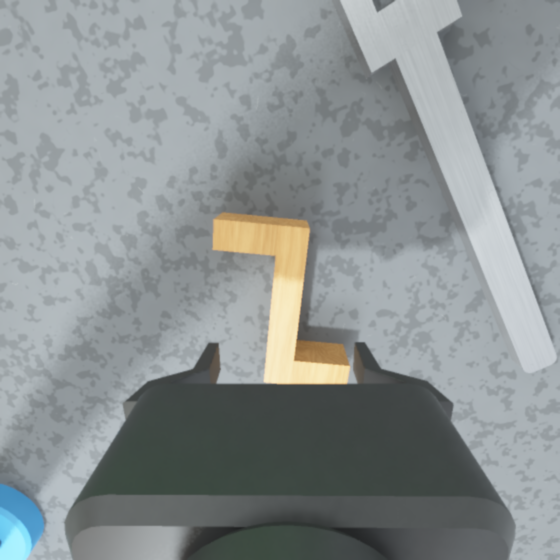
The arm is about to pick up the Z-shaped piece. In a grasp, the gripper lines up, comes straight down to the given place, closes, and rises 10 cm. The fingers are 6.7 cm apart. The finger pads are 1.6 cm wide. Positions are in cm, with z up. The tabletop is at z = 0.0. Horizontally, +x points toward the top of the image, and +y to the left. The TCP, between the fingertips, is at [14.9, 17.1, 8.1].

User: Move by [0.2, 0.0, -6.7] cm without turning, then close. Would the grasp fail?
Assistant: No.

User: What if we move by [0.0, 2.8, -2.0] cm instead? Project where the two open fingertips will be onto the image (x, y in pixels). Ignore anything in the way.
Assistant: [176, 337] and [296, 336]

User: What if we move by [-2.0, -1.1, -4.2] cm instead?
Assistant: [250, 350] and [356, 350]
